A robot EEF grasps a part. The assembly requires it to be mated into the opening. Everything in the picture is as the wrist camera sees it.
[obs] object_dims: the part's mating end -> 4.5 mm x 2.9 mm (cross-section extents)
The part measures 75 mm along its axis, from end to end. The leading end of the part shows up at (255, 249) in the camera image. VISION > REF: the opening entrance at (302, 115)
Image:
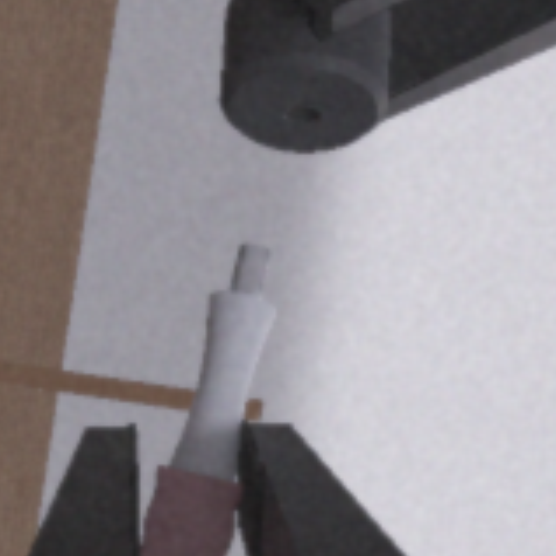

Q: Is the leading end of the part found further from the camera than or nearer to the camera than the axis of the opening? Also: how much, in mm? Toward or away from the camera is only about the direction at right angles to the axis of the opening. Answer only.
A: nearer, 5.1 mm
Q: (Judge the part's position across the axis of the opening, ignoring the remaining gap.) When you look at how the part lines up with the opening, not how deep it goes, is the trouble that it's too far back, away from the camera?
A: No
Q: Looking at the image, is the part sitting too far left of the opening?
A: Yes
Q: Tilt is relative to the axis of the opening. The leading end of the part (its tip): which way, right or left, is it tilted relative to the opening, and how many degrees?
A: Right, 9.5°
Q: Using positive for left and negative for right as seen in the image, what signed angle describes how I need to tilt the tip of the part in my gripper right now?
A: 9.5°
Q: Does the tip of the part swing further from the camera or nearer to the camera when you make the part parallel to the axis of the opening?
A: further
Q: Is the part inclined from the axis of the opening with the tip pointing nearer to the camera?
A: yes
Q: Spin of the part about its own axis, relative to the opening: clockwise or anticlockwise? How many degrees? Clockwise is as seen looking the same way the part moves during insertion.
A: Hard to tell from this view: somewhere between 34.0 degrees clockwise and 12.0 degrees anticlockwise. A closer look or another angle would help.
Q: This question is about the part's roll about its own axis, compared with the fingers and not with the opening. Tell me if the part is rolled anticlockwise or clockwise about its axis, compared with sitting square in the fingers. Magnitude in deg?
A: Hard to tell from this view: somewhere between 35.0 degrees clockwise and 11.0 degrees anticlockwise. A closer look or another angle would help.
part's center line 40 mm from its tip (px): (187, 534)
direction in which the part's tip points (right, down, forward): [0.22, -0.94, 0.26]
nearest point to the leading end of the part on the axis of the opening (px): (295, 268)
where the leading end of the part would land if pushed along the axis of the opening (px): (264, 93)
